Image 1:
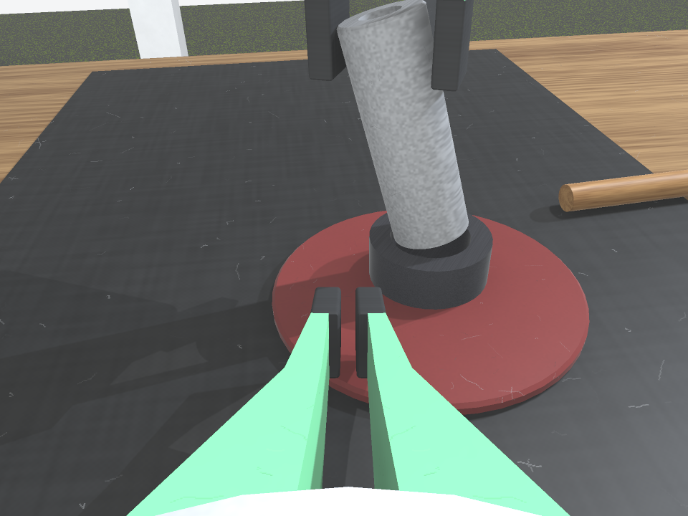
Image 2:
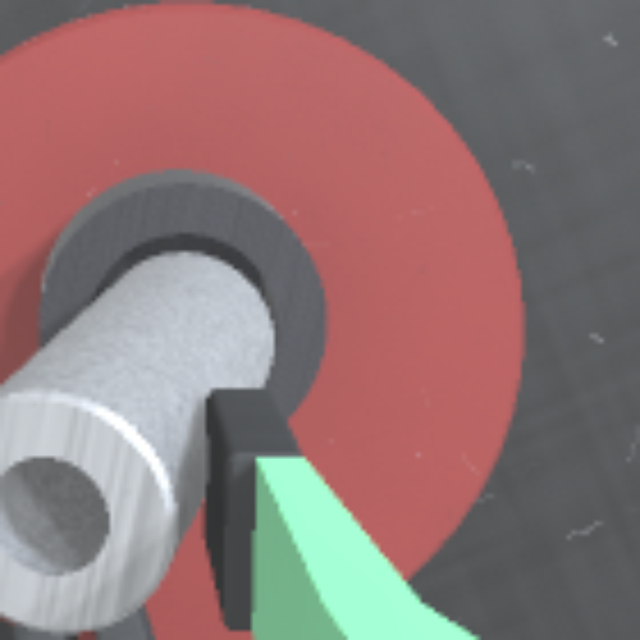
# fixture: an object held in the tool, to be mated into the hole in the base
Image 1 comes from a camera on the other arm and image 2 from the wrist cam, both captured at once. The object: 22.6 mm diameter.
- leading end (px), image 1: [430, 228]
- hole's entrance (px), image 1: [430, 235]
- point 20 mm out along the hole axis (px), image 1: [434, 175]
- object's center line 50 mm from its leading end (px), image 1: [391, 61]
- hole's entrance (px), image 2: [182, 327]
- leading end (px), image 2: [185, 340]
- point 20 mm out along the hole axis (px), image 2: [194, 367]
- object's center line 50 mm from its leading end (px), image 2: [83, 471]
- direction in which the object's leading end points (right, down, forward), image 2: [0.26, -0.23, 0.94]
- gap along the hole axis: 3.1 mm
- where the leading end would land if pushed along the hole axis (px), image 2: [183, 334]
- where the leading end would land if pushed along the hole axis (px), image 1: [430, 236]
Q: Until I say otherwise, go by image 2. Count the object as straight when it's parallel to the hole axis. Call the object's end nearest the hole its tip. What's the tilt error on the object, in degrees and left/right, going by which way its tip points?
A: 15° right
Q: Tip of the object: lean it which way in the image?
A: Left
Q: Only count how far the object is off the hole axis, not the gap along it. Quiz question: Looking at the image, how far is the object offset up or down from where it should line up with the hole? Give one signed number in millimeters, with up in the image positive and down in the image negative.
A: -0.9 mm
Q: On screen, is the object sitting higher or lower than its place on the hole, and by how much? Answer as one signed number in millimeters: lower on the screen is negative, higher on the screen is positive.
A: -0.9 mm
